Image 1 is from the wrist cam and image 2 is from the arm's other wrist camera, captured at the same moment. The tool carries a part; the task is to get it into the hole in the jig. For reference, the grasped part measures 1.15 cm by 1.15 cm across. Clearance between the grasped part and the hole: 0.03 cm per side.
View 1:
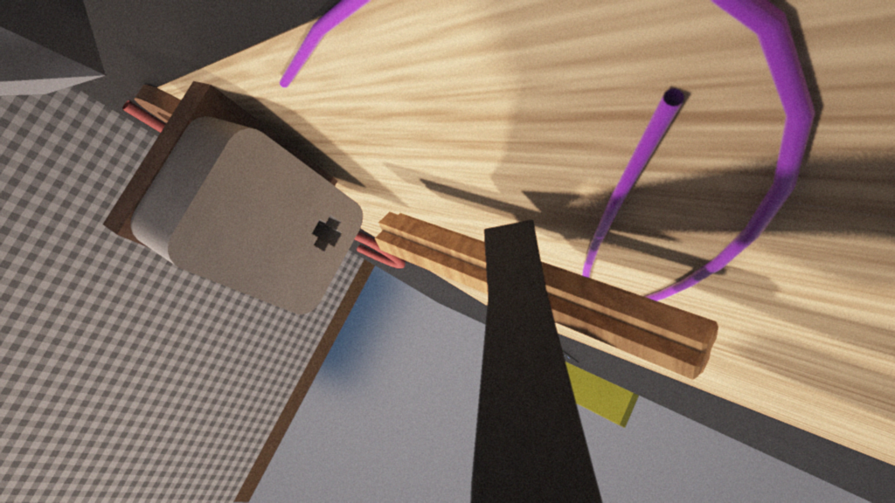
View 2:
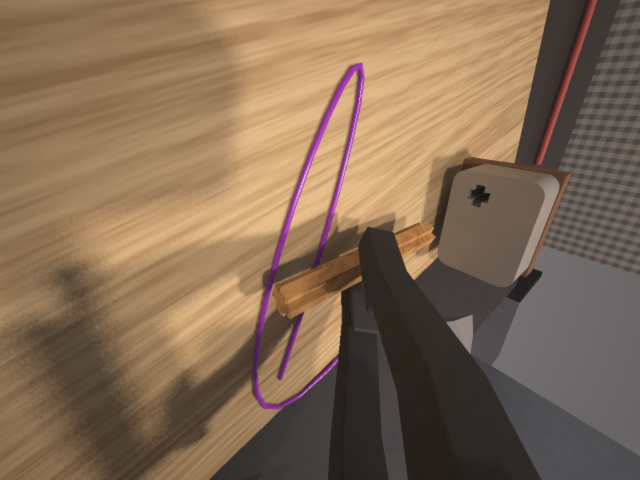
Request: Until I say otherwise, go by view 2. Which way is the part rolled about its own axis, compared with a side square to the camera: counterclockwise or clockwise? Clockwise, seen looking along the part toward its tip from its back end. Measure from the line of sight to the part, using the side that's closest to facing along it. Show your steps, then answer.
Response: Across its tip, its midline runs from (418, 226) to (432, 238)
Square to the camera, that would run from (420, 223) to (429, 241)
So it's rolled about 24° counterclockwise
=> Counterclockwise
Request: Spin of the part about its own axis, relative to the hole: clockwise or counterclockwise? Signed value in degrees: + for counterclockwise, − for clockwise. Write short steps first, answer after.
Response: Across its tip, its midline runs from (418, 226) to (432, 238)
Matched to the hole, that would run from (416, 229) to (434, 235)
So it's rolled about 23° clockwise
=> -23
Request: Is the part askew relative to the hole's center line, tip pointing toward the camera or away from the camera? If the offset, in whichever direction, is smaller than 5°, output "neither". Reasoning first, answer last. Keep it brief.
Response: Tip at (425, 232)
50 mm back along its center line: (359, 264)
If it were straight, that would be at (360, 264)
The difference has a component of 0.4 px away from the camera
At about 1.57 px/mm, that's 0.4 / 1.57 = 0.3 mm
Its back end leans asin(0.3 / 50) = 0° that way
=> neither
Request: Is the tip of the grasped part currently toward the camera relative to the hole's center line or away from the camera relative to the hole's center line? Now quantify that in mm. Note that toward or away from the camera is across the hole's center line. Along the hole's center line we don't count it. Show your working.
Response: View 2: tip at (425, 232), hole at (477, 196)
View 1: tip at (388, 230), hole at (327, 233)
Let g be the gap along the axis, d the offset away from view 2's camera, and s the offset downward in view 2
s ≈ 6.0 mm
In view 2 it looks 28.6 mm out along the axis: 0.42 g + 0.91 d - 0.03 s = 28.6
In view 1 it looks 15.8 mm out along the axis: 0.66 g - 0.43 d - 0.61 s = 15.8
Solving: g = 38.5 mm, d = 13.9 mm
=> Away, 13.9 mm
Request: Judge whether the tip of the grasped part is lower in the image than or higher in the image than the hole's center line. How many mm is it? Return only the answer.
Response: Lower, 6.0 mm
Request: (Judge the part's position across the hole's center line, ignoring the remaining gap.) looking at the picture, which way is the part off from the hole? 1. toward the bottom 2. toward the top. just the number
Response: 1
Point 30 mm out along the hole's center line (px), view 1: (384, 258)
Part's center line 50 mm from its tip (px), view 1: (533, 285)
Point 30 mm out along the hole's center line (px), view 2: (451, 207)
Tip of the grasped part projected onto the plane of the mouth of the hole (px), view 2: (460, 215)
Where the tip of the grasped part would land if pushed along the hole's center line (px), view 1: (310, 200)
